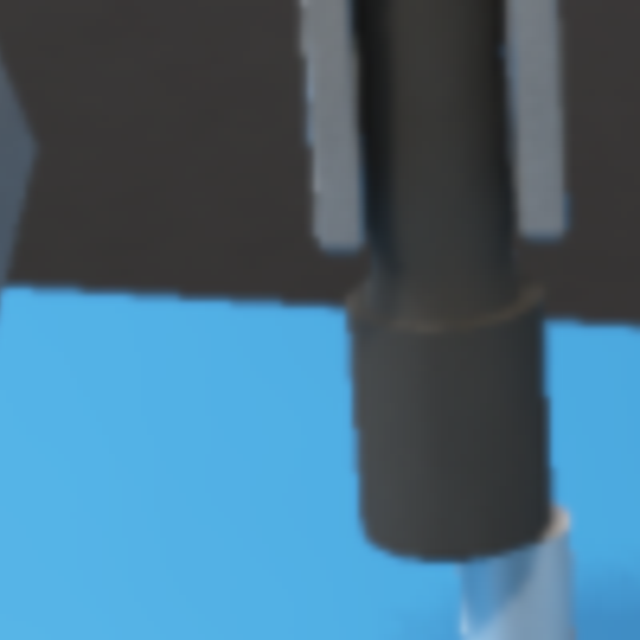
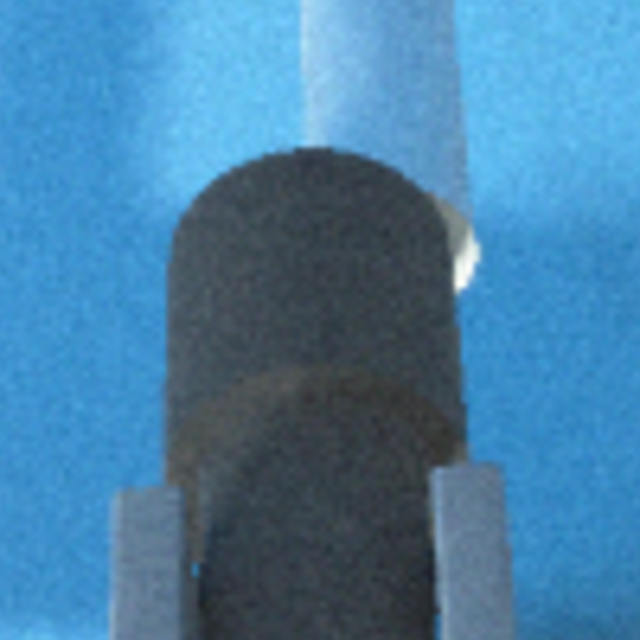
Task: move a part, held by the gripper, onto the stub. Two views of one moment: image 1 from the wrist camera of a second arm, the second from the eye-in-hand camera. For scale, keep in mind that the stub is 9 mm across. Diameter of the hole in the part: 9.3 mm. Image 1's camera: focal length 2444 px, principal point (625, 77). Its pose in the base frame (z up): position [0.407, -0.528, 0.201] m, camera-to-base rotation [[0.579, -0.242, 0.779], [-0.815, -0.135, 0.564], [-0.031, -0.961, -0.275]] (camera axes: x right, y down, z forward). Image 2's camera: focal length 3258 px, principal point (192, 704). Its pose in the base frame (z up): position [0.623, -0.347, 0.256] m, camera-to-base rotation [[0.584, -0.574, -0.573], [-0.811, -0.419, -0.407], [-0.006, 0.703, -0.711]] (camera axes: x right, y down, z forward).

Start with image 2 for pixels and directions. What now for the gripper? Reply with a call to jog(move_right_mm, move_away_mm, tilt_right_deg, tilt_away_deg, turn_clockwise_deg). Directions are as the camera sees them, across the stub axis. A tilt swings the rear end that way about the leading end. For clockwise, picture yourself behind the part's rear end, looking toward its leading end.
jog(4.4, -0.1, 0, 2, 0)
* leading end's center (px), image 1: (457, 522)
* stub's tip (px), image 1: (513, 522)
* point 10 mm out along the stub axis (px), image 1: (507, 405)
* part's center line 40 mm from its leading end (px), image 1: (429, 29)
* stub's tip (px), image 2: (392, 254)
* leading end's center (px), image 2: (310, 265)
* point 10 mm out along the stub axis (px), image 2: (399, 372)
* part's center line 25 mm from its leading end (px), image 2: (318, 570)
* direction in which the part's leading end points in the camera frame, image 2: [0.01, -0.68, 0.73]
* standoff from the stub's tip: 0.4 mm
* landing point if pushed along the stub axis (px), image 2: (310, 261)
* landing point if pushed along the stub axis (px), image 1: (457, 526)
